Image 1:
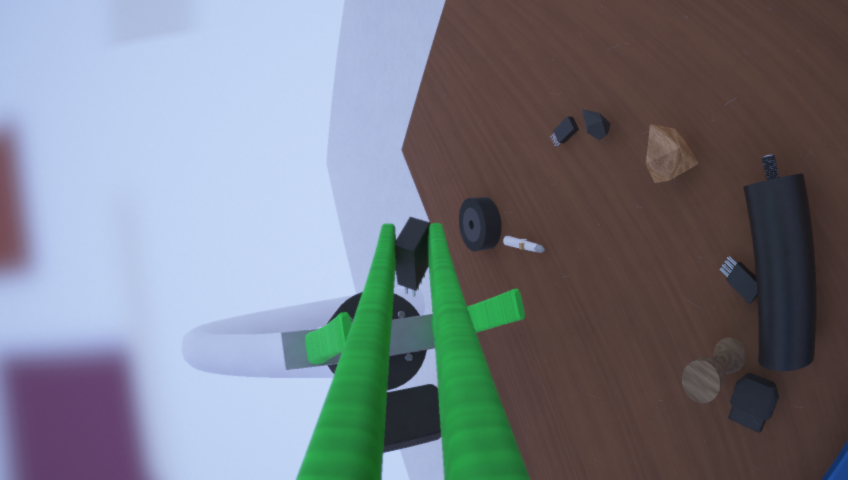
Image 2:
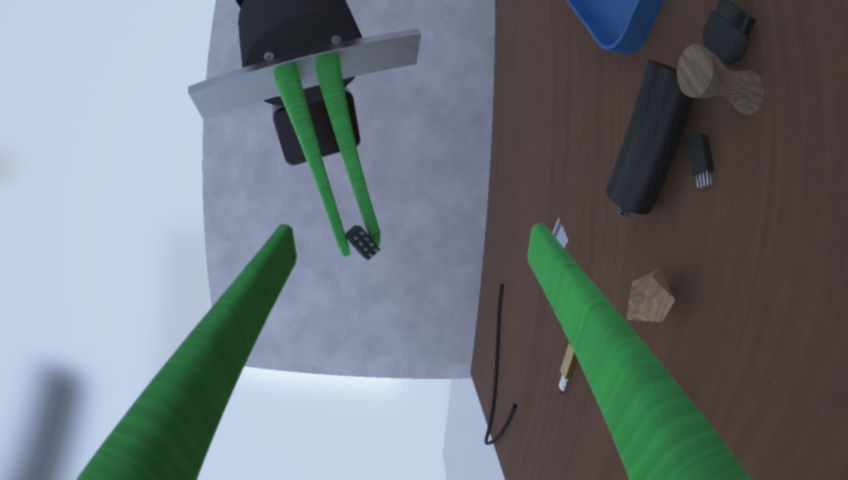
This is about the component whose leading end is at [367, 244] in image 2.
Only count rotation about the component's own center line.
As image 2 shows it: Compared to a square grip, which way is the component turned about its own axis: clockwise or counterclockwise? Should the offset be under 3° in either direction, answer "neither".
counterclockwise
